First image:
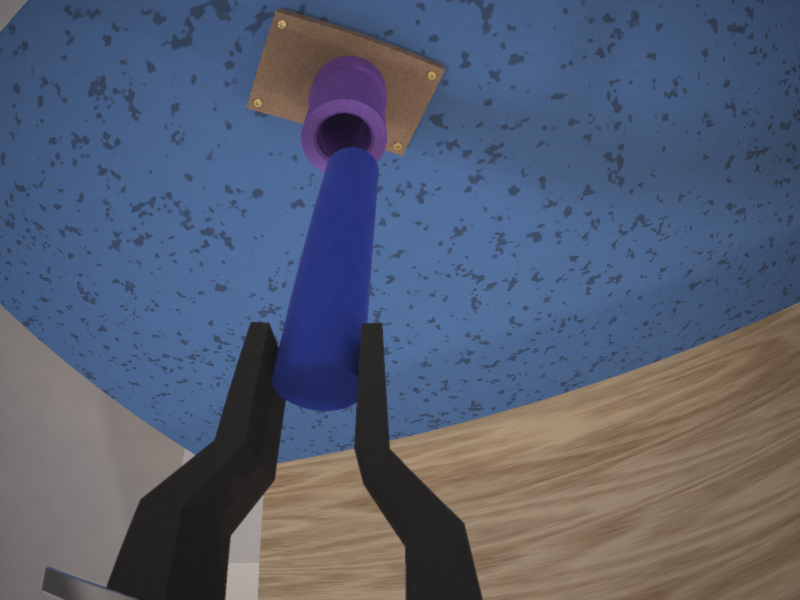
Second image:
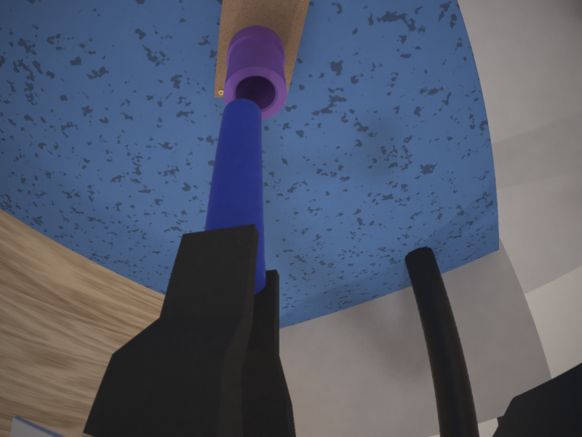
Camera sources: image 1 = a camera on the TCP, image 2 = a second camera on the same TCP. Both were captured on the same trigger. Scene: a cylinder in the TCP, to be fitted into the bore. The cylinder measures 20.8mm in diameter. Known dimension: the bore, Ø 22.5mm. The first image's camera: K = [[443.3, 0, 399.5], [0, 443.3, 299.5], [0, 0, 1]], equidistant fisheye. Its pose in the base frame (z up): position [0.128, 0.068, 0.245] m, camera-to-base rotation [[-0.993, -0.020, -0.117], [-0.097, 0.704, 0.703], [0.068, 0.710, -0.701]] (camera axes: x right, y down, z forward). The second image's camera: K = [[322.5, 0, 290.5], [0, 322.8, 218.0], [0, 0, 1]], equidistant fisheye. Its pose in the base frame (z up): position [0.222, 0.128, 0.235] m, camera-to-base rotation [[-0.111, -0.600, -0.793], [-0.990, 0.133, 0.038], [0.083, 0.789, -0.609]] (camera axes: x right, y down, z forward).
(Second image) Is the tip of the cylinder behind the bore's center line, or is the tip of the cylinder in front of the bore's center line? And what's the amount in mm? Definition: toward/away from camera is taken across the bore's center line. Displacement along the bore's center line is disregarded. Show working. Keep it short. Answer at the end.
The second image: leading end at [242, 115], bore at [255, 94]
The first image: leading end at [352, 171], bore at [343, 139]
Let g be the gap along the axis, d the offset away from the second image's camera, and s the offset to the right in the second image
s ≈ -6.7 mm
In the second image it looks 11.2 mm out along the axis: 0.5 g + 0.86 d + 0.03 s = 11.2
In the first image it looks 4.4 mm across the axis (right is positive): 0.99 d + 0.17 s = 4.4
Solving: g = 13.2 mm, d = 5.6 mm
Answer: 5.6 mm behind
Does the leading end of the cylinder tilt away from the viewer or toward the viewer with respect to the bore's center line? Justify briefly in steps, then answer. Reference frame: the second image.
If it were straight, the cylinder would be seen about 34° from end-on
It's seen about 30° from end-on
Its rear end leans 34 - 30 = 4° toward the viewer, so its leading end points away from the viewer
Answer: Away
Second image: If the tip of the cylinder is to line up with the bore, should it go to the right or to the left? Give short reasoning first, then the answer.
Leading end at [242, 115], bore at [255, 94]
Gap along the axis ≈ 13.0 mm
Pushed straight in, it lands at [242, 103]
Its miss has a component of 12.0 px to the left
Scale that way ≈ 1.8 px/mm
Offset = 12.0 / 1.8 = 6.7 mm
Answer: Right
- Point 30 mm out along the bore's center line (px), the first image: [340, 174]
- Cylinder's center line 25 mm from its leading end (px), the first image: [346, 205]
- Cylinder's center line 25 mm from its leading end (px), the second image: [239, 142]
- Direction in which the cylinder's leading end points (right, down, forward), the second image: [-0.08, -0.75, 0.66]
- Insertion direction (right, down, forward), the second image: [-0.08, -0.79, 0.61]
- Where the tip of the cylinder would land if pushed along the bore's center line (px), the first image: [353, 156]
